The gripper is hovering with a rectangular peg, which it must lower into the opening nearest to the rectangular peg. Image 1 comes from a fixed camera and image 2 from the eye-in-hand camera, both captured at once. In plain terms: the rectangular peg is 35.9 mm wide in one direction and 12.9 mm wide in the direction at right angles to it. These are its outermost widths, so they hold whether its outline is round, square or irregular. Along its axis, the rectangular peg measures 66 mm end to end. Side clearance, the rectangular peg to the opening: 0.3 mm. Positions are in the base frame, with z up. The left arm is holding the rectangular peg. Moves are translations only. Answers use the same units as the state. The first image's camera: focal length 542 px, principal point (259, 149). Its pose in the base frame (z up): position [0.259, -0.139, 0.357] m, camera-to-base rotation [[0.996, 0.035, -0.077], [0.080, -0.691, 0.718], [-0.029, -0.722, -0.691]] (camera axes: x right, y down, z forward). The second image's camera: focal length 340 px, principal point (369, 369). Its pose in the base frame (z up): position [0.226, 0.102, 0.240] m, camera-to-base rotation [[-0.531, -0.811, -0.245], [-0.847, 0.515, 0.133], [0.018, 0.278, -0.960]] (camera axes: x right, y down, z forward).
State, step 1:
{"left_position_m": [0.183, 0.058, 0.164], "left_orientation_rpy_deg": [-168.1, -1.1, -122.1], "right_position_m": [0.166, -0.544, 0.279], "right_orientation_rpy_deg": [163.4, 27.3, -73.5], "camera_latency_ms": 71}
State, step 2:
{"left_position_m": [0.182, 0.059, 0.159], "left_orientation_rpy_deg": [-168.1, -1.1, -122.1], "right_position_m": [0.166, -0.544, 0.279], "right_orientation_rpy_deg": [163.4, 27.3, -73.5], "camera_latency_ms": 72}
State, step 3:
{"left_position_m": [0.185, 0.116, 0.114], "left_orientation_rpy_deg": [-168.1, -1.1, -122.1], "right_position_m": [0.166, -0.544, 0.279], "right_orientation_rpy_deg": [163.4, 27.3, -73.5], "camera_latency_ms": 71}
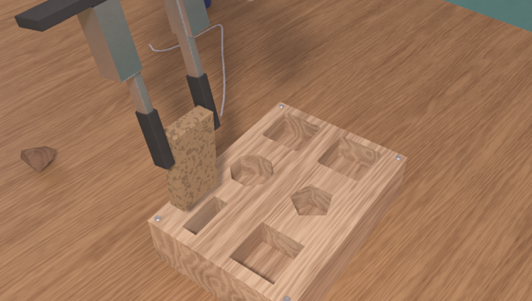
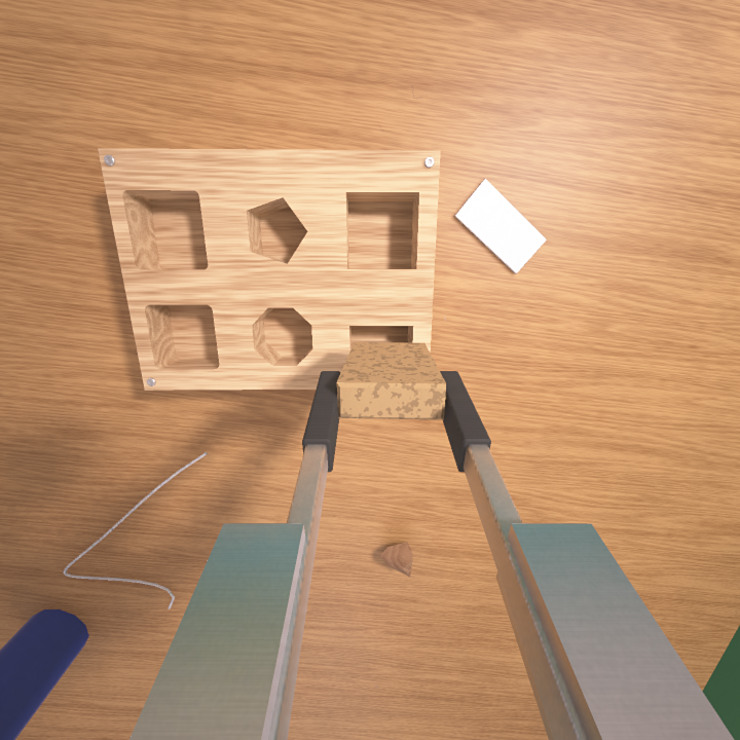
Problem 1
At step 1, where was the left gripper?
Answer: [0.183, 0.058, 0.164]
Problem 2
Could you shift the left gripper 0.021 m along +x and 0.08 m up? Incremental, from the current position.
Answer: [0.021, 0.000, 0.080]
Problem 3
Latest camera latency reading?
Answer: 71 ms
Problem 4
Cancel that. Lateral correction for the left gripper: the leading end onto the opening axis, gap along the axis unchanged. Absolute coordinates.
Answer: [0.191, 0.116, 0.114]
